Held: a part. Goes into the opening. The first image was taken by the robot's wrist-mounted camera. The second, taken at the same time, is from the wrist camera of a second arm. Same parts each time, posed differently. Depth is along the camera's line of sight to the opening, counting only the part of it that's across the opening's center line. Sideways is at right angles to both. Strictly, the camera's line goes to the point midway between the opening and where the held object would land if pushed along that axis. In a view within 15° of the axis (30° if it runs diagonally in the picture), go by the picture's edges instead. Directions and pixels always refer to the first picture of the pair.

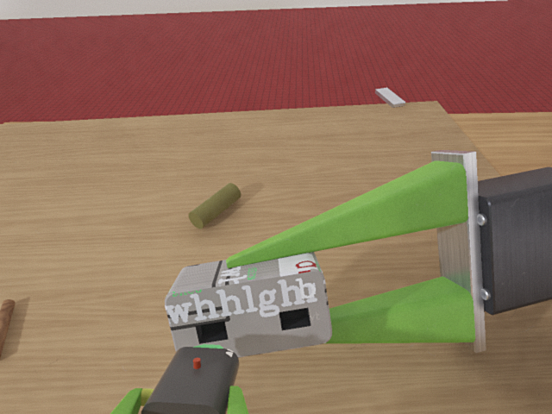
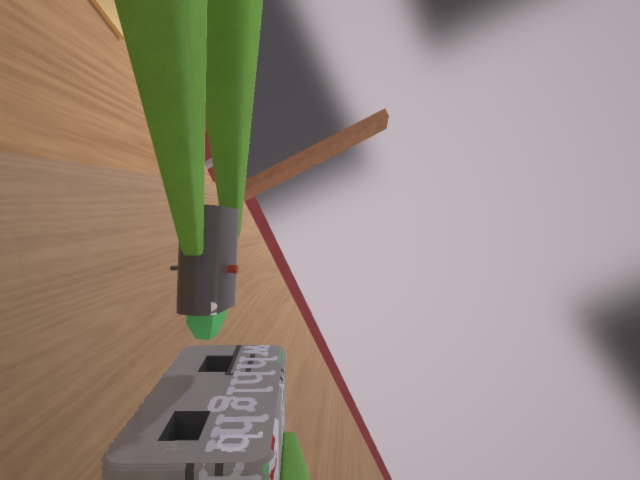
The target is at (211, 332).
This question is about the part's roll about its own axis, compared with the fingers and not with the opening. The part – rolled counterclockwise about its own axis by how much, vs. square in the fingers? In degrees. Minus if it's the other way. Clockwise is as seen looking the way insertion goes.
-0.1
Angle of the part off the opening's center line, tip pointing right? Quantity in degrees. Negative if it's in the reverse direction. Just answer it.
6.2
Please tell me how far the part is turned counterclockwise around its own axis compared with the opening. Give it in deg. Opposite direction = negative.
-9.7
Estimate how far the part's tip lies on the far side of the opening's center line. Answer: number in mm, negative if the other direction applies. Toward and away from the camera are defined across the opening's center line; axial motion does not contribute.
2.0
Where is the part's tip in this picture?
(211, 349)
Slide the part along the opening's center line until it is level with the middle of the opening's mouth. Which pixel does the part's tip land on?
(214, 338)
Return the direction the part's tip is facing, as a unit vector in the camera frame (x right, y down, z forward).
[0.08, -0.19, 0.98]
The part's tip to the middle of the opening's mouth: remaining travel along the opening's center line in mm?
7.6 mm

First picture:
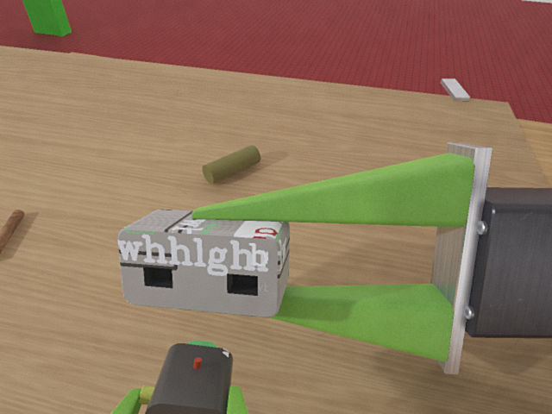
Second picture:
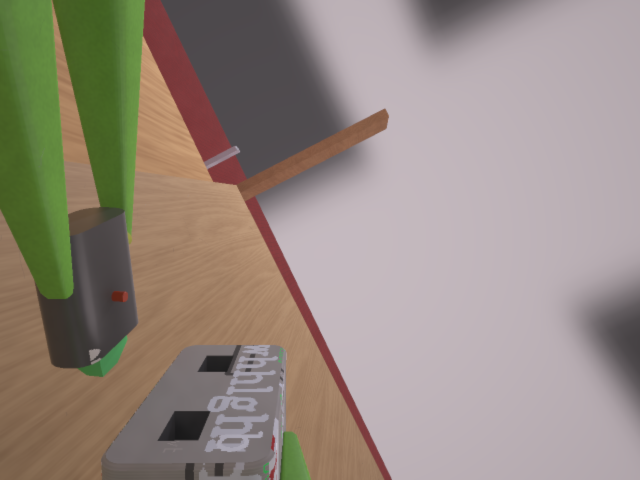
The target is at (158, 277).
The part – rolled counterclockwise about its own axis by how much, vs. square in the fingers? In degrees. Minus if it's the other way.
-9.2
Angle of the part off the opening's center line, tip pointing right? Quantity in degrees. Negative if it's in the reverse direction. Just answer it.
-9.5
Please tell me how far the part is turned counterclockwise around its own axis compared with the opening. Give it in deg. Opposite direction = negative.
-9.2
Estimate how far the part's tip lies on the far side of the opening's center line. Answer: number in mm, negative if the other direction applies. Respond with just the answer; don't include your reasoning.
6.3
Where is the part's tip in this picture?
(203, 345)
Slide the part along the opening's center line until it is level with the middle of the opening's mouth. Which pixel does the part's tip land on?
(208, 335)
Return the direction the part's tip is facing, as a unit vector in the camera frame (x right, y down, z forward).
[-0.05, -0.25, 0.97]
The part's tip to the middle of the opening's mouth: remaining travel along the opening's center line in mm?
6.4 mm

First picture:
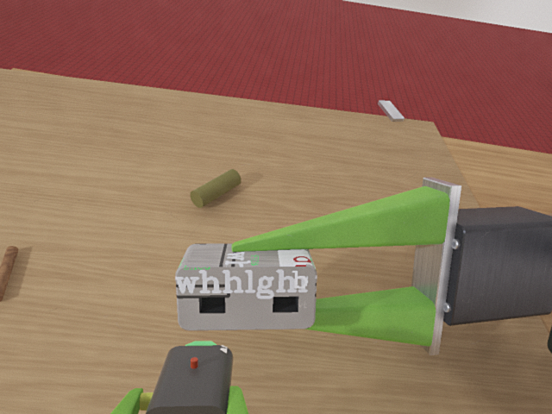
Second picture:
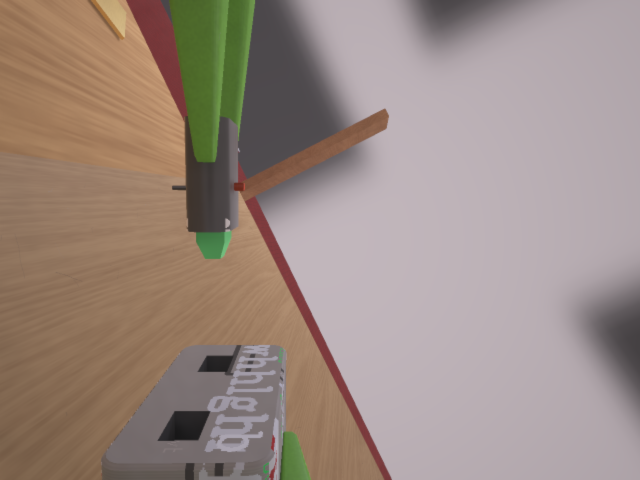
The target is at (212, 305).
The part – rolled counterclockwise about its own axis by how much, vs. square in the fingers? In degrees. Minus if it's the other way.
0.0
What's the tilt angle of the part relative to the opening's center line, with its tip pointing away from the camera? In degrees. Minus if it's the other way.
0.0
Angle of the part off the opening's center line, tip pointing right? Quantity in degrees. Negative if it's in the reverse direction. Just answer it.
0.0
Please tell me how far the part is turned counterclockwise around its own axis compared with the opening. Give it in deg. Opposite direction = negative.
0.0
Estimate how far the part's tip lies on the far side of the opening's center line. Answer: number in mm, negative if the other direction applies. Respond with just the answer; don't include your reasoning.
0.0
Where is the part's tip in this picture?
(203, 345)
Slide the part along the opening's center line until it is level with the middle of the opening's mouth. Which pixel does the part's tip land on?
(212, 305)
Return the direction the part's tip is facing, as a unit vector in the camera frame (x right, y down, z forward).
[-0.05, -0.25, 0.97]
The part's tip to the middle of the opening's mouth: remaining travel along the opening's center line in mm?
29.2 mm

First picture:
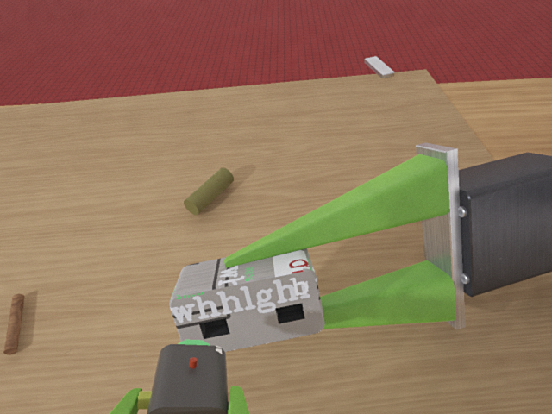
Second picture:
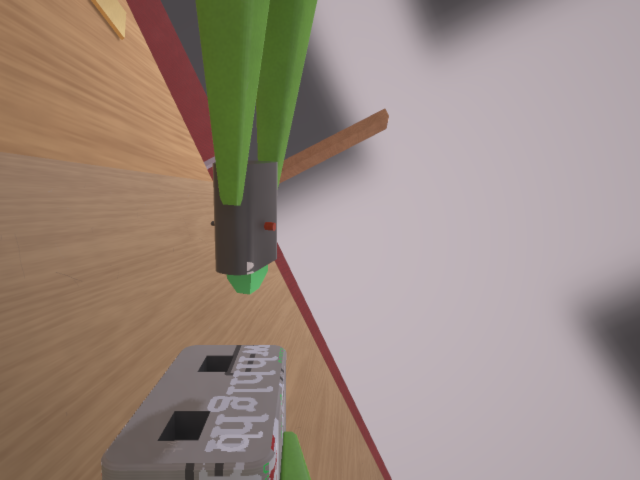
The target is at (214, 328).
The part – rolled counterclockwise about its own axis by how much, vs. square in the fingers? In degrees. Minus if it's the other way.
-8.2
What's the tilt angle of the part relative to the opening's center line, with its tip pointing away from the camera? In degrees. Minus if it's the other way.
2.7
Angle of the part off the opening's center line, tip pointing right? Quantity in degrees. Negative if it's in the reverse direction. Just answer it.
-5.2
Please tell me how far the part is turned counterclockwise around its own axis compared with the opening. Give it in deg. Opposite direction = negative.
-20.2
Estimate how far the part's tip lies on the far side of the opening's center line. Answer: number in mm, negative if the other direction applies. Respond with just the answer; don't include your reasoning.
-6.1
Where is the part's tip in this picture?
(193, 344)
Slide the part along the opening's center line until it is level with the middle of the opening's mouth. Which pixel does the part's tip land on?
(200, 313)
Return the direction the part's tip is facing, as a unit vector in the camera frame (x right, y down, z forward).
[-0.16, -0.27, 0.95]
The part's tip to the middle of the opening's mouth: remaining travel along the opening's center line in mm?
19.4 mm

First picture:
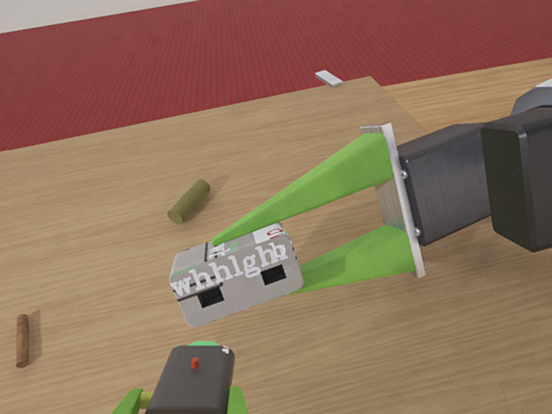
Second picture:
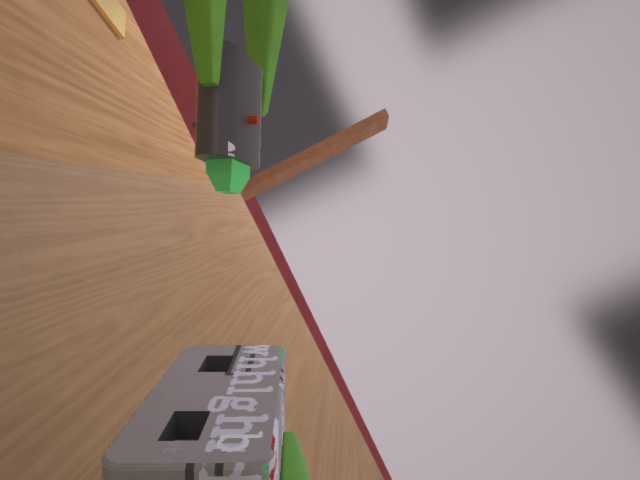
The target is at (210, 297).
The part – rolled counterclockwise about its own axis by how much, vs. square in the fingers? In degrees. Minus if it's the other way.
0.0
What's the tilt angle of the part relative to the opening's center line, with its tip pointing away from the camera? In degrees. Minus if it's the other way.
-2.1
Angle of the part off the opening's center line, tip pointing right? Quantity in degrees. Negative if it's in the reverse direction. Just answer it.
7.8
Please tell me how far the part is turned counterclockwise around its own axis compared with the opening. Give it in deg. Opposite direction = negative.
-18.2
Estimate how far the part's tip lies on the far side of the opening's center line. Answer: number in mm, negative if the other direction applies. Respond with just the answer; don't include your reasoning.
-3.5
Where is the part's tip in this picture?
(205, 345)
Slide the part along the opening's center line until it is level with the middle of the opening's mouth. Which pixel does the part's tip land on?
(208, 290)
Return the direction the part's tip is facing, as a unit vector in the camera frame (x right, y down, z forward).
[-0.01, -0.25, 0.97]
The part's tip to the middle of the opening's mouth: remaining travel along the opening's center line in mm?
46.2 mm
